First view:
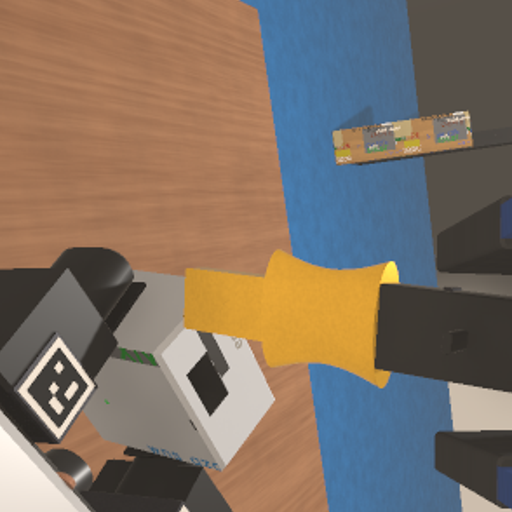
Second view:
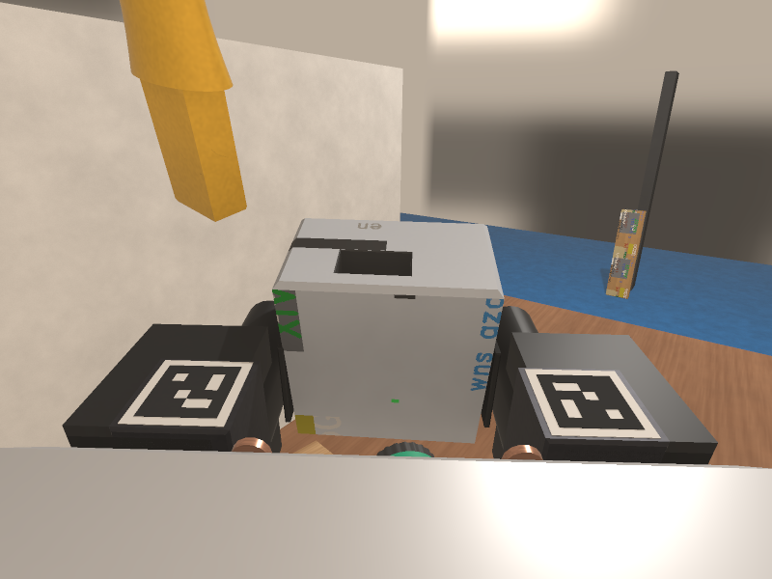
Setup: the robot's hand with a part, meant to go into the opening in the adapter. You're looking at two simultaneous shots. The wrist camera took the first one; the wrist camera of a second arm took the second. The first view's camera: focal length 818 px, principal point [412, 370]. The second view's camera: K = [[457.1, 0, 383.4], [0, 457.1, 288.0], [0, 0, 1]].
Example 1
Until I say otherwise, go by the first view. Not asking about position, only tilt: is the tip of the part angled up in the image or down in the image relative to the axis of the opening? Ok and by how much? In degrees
0°

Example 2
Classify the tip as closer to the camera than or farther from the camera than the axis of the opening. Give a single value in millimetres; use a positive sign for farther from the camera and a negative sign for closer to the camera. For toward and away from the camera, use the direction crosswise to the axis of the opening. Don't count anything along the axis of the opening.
-23

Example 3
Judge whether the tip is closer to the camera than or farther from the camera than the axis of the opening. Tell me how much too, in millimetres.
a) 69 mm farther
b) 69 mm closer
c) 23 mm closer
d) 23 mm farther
c

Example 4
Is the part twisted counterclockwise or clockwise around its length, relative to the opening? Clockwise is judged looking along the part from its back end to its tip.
clockwise

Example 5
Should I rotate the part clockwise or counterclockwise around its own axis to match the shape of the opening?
counterclockwise

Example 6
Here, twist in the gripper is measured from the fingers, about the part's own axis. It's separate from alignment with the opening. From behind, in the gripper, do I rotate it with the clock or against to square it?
with

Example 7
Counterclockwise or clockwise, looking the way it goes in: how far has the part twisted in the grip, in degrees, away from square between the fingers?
counterclockwise, 6 degrees
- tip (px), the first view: [194, 297]
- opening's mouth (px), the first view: [208, 384]
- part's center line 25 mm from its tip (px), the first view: [289, 311]
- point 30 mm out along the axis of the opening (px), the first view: [308, 405]
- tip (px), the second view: [211, 205]
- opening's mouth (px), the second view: [374, 262]
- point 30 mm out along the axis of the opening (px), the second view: [372, 100]
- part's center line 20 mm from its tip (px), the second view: [182, 88]
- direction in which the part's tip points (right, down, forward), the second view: [0.00, 0.80, 0.60]
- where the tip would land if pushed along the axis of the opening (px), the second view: [224, 257]
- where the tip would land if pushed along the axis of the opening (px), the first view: [155, 291]

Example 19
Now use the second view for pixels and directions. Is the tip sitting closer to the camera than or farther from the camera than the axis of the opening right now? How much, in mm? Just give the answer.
8 mm farther

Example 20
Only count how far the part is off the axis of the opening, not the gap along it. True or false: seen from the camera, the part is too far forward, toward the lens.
False
